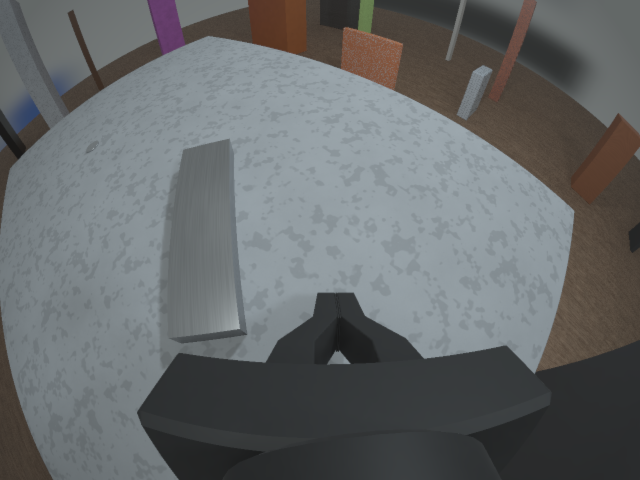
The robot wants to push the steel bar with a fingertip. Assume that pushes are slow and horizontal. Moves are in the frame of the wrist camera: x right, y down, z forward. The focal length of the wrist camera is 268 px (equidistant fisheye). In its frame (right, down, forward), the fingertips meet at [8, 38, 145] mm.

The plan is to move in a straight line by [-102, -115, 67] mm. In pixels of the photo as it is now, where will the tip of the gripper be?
[212, 151]

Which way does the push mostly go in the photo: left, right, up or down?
up

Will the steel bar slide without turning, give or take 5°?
No.

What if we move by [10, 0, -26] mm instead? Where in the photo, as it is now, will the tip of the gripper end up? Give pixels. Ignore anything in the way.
[360, 322]
